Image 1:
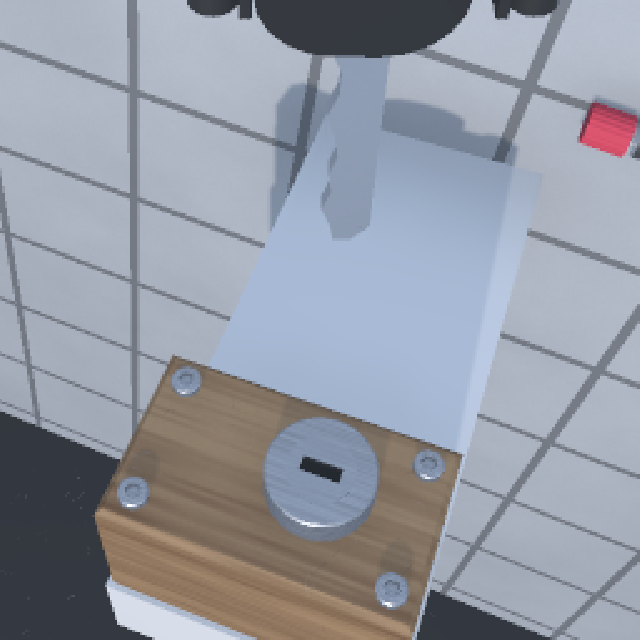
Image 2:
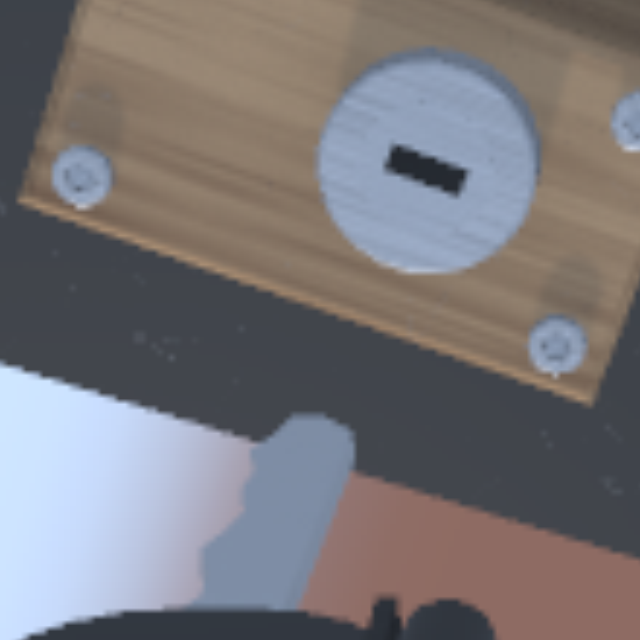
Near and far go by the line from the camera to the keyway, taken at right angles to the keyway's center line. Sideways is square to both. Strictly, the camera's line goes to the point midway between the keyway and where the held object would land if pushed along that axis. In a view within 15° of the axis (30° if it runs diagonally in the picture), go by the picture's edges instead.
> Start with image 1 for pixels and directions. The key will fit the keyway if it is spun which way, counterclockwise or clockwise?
clockwise
